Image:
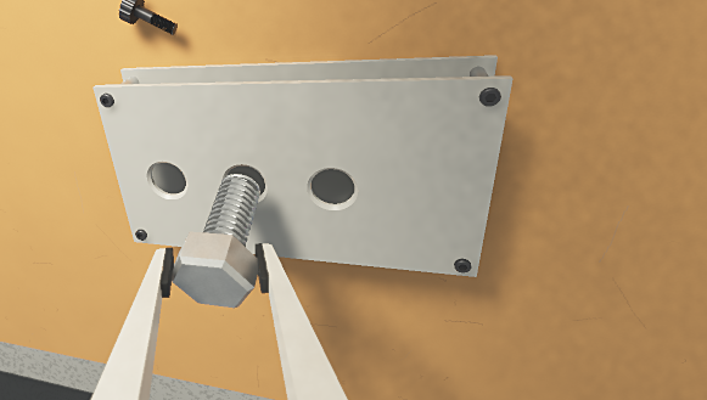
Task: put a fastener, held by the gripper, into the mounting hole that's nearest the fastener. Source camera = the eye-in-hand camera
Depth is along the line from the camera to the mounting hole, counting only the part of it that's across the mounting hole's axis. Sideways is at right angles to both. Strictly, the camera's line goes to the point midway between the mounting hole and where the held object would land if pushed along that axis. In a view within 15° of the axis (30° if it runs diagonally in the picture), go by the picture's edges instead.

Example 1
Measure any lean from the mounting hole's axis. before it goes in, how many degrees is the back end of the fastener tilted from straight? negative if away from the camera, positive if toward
-11°
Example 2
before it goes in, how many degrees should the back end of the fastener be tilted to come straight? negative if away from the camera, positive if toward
+11°
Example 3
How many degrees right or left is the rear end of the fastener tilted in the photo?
7° right.
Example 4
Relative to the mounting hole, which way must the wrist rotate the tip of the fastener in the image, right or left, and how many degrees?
Right, 7 degrees
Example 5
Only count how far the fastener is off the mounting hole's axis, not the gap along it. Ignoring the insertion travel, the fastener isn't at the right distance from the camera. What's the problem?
It's too close to the camera.
